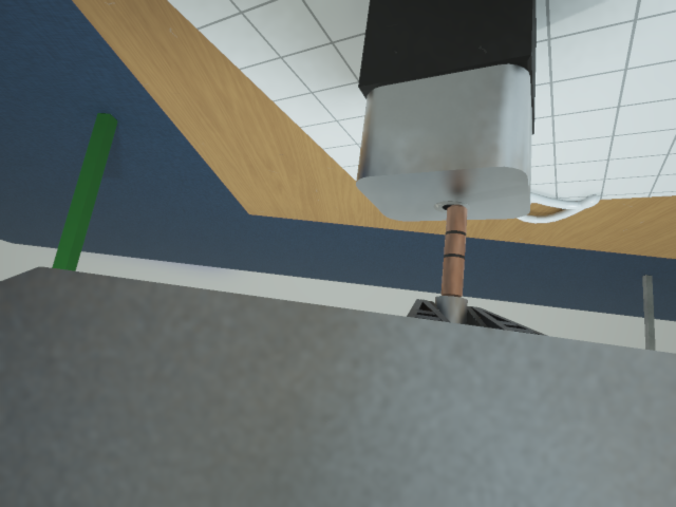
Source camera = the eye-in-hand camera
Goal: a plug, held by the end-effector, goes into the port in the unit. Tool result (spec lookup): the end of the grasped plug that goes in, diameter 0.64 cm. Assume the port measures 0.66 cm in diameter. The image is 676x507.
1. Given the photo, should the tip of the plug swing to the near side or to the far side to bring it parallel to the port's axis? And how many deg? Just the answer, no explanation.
0 degrees

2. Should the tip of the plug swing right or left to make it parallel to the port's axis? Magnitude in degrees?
0 degrees

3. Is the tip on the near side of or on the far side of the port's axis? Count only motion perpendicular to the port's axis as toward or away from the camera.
Near side

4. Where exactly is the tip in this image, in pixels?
(457, 206)

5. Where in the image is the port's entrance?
(451, 207)

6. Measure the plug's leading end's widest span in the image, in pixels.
14

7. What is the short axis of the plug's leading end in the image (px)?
5

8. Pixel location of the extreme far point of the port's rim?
(451, 210)

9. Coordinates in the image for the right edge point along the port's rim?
(461, 207)

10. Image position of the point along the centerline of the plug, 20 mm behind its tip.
(453, 267)

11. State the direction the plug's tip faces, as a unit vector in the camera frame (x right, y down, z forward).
[0.13, -0.96, 0.23]

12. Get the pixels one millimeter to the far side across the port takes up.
1.1

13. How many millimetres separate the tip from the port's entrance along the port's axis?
2 mm

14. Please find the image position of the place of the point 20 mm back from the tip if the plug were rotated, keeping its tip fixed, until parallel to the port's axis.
(453, 267)
